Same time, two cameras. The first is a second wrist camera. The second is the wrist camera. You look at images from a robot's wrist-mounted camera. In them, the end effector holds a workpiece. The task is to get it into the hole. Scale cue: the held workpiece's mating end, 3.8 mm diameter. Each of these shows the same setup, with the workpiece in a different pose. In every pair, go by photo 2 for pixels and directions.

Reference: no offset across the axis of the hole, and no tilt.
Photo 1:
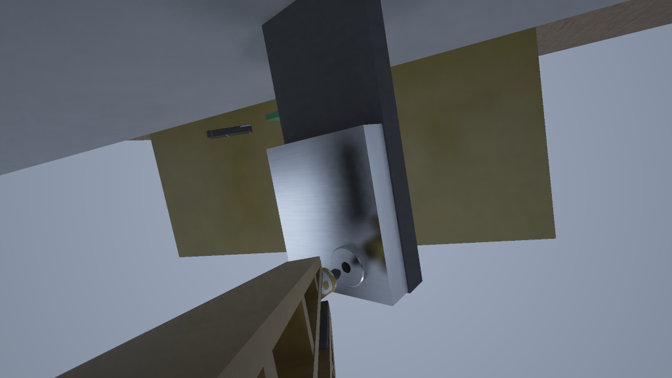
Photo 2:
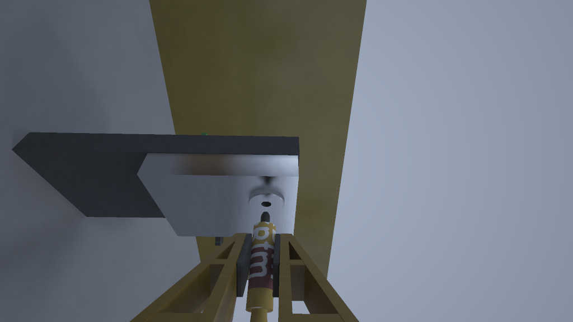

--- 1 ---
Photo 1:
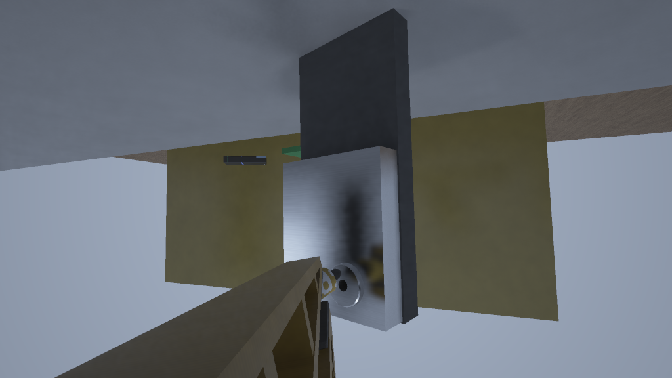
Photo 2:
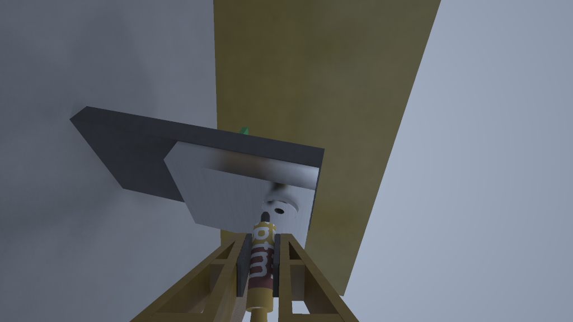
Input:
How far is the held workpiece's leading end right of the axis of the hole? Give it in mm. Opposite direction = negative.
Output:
-5.2
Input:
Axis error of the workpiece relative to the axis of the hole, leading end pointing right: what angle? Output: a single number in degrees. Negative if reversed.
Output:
-13.1
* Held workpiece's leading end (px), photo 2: (265, 212)
